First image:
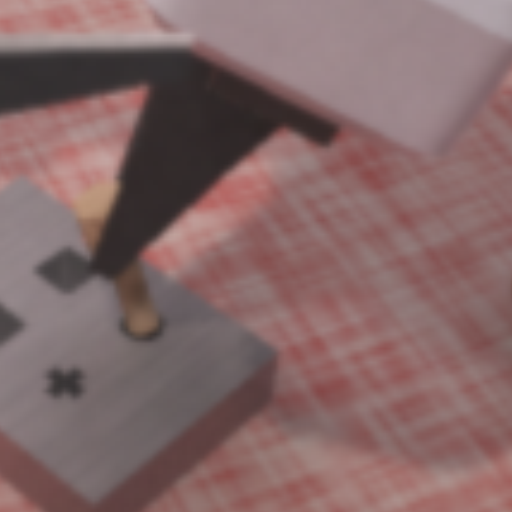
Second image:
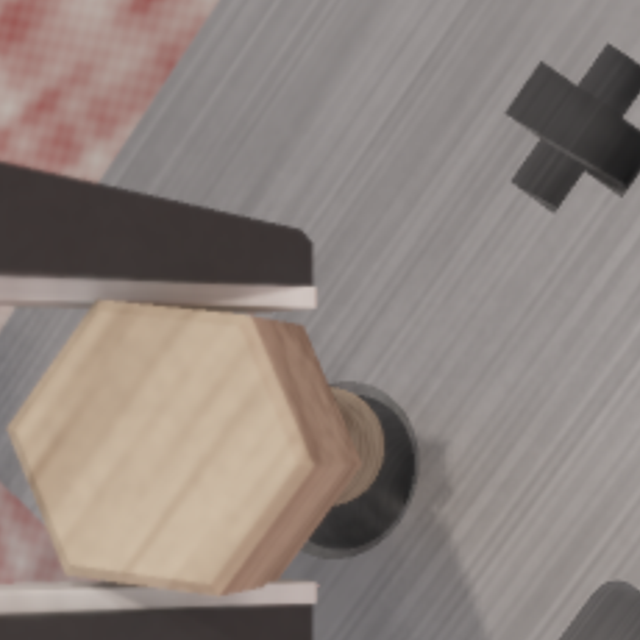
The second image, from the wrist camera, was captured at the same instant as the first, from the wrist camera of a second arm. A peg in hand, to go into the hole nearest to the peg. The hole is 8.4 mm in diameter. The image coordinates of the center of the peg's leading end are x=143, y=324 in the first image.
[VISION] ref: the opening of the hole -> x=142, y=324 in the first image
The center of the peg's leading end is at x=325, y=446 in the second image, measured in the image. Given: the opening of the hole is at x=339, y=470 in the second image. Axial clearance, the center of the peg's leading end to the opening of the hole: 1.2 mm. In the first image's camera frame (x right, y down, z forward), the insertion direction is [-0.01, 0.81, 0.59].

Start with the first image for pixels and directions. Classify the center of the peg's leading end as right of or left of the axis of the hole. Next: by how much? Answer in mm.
Right, 0.1 mm
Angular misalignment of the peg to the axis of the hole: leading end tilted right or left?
Right
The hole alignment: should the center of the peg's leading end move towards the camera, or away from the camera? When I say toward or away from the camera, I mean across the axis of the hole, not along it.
Away
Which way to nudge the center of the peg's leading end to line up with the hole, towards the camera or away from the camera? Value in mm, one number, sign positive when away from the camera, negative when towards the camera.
1.1
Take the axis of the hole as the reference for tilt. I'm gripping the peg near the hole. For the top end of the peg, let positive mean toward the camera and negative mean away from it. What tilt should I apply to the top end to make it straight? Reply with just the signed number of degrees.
11.4
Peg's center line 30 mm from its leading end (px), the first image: x=104, y=201
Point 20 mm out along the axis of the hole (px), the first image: x=146, y=255
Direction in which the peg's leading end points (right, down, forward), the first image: [0.27, 0.88, 0.39]
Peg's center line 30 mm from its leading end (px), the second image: x=159, y=446
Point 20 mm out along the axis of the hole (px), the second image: x=123, y=400
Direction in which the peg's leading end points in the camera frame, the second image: [0.31, 0.00, 0.95]
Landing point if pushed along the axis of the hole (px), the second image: x=337, y=450
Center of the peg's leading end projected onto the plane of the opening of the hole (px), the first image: x=143, y=328
